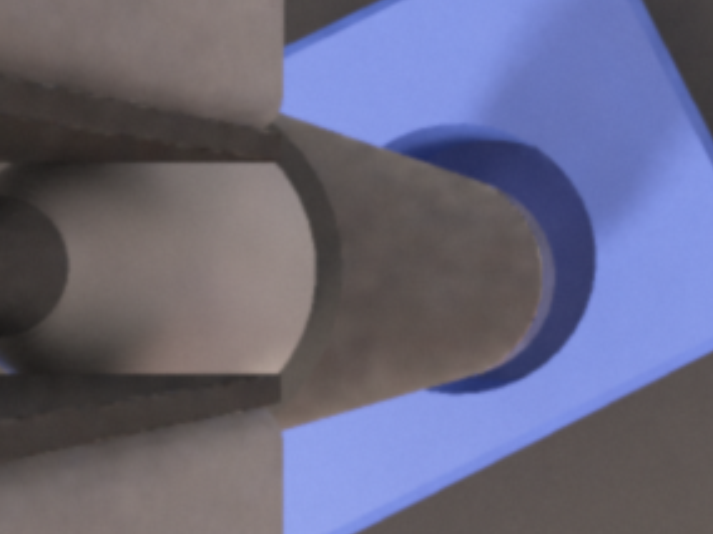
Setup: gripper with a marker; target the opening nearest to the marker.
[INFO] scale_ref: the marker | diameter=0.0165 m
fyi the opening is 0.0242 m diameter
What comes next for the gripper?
It's lined up and straight, so guide it straight in.
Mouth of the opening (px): (459, 258)
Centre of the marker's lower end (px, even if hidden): (456, 277)
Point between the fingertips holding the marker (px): (82, 268)
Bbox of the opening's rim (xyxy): [321, 123, 595, 393]
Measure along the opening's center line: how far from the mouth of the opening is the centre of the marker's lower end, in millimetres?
Can't tell exactly when looking along the axis: probably 5 to 24 mm. A side view would settle it.
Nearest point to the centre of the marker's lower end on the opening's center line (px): (440, 258)
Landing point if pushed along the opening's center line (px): (474, 277)
